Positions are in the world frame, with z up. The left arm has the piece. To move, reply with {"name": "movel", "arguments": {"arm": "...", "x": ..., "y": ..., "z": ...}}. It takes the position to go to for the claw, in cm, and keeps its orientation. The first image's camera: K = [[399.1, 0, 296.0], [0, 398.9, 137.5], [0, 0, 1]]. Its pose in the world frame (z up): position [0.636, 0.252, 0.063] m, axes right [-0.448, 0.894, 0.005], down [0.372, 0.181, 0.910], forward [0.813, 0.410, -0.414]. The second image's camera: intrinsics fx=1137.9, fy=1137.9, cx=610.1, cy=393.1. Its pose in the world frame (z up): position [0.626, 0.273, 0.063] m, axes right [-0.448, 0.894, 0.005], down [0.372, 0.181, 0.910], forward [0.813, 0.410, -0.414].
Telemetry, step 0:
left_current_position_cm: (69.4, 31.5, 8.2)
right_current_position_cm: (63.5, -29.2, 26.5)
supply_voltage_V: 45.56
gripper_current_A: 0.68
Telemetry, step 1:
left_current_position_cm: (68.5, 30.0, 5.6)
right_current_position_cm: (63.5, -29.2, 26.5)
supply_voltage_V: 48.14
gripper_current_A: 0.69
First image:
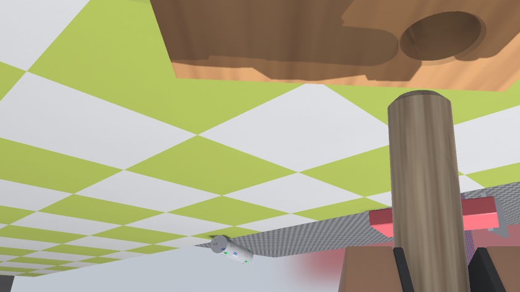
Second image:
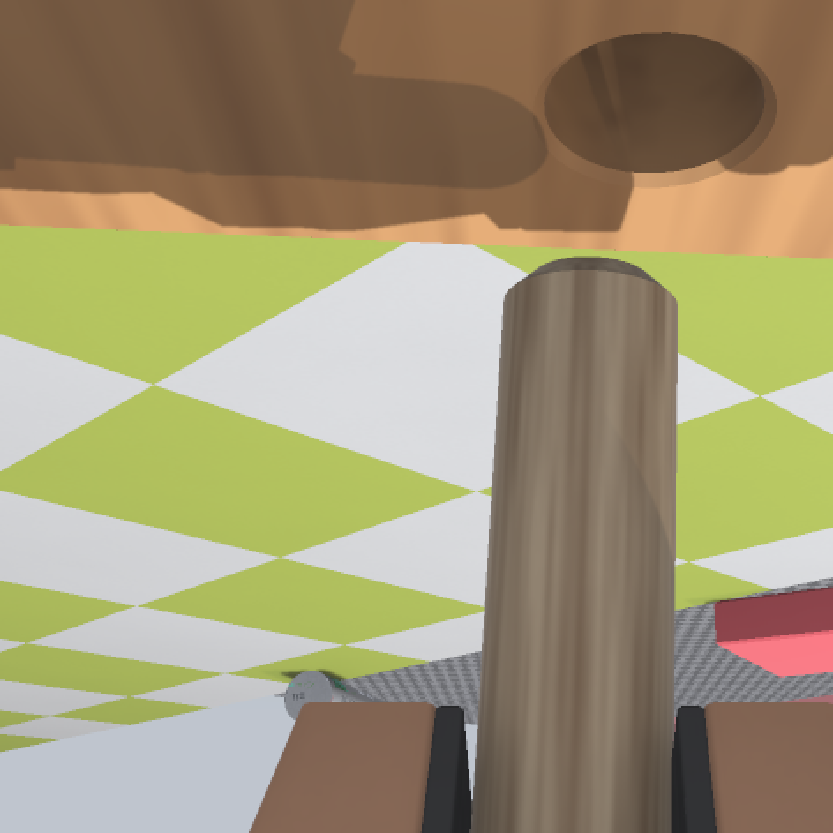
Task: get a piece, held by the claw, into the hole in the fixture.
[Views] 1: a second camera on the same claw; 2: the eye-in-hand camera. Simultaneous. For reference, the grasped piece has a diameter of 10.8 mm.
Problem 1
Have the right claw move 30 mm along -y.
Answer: {"name": "movel", "arguments": {"arm": "right", "x": 63.5, "y": -32.2, "z": 26.5}}
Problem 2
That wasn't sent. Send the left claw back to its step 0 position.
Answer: {"name": "movel", "arguments": {"arm": "left", "x": 69.4, "y": 31.5, "z": 8.2}}
